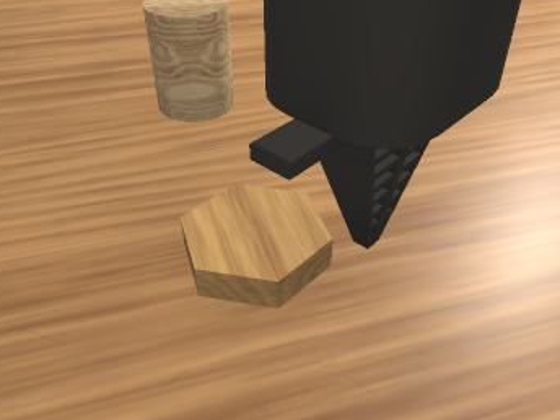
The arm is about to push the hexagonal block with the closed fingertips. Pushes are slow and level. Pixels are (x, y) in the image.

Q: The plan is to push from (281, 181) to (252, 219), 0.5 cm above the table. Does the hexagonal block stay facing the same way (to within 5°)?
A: No.
